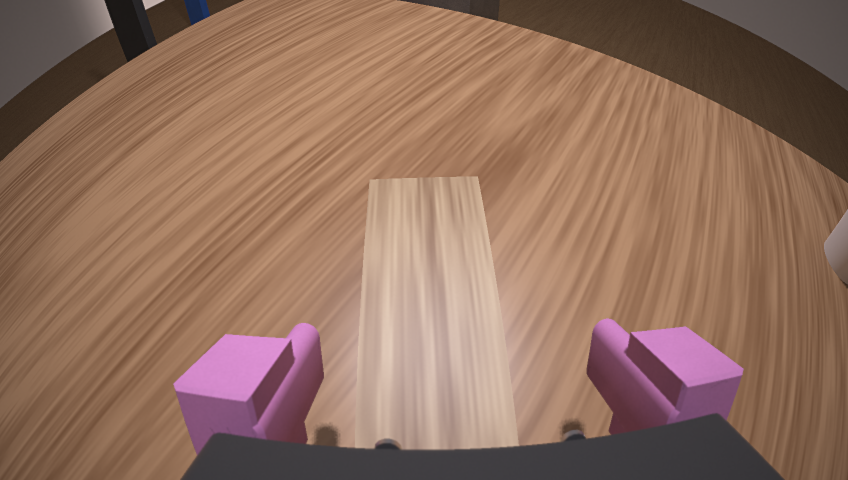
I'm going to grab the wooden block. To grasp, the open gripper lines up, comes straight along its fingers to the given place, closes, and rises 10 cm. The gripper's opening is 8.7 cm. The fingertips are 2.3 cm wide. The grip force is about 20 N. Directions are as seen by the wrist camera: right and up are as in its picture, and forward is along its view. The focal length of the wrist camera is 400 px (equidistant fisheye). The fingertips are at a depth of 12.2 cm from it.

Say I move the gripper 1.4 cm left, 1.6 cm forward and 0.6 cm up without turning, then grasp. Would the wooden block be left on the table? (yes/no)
no

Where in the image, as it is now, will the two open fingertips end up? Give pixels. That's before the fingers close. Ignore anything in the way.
(295, 325) and (535, 325)

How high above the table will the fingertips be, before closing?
3.5 cm
